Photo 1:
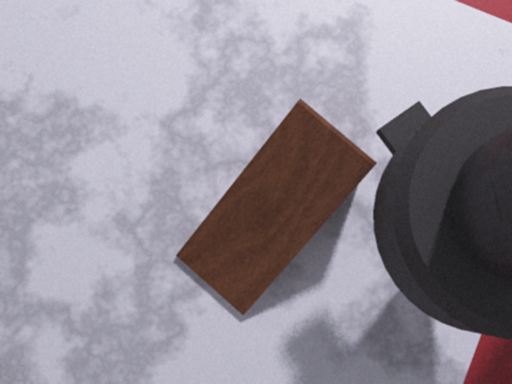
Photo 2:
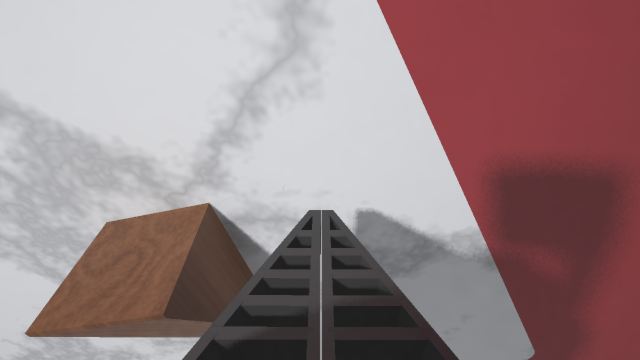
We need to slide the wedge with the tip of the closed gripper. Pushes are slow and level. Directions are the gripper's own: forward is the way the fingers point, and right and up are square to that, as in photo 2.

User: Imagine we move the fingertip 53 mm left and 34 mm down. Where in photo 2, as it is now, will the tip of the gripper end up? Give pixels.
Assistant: (178, 292)

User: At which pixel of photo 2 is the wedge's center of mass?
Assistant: (183, 293)

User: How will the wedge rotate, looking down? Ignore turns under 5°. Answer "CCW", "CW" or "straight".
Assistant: CCW

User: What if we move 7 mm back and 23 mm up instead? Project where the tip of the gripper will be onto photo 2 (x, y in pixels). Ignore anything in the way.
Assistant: (321, 184)

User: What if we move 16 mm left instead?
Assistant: (269, 228)
